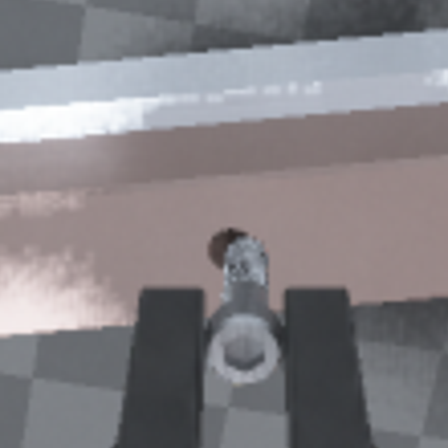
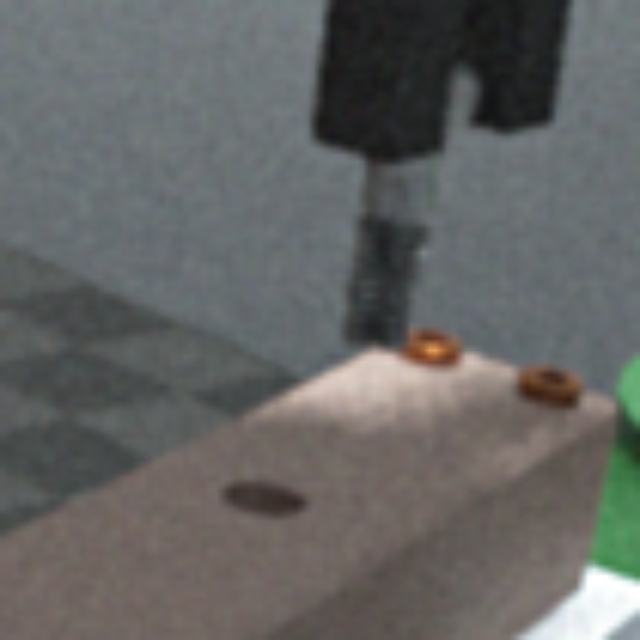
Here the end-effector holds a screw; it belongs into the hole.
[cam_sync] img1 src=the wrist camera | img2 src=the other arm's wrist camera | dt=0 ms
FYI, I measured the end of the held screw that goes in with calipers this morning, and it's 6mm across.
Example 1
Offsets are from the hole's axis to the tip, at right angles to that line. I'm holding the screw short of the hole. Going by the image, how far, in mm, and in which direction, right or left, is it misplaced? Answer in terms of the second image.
6.8 mm, right

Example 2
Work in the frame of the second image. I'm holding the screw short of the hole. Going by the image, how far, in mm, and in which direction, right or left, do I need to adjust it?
6.8 mm, left

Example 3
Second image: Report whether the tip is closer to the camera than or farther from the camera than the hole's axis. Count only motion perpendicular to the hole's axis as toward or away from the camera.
closer

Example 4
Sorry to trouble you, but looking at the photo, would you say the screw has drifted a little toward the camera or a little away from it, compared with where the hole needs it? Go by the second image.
toward
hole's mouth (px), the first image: [231, 250]
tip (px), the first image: [247, 255]
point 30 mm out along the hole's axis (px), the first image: [228, 371]
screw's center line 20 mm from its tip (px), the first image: [244, 339]
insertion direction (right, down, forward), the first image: [0.00, -0.27, 0.96]
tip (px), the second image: [372, 339]
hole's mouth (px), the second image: [264, 499]
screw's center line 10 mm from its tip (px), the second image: [394, 220]
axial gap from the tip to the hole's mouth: 17.6 mm
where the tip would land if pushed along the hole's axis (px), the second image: [341, 543]
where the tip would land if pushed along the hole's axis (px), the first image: [246, 195]
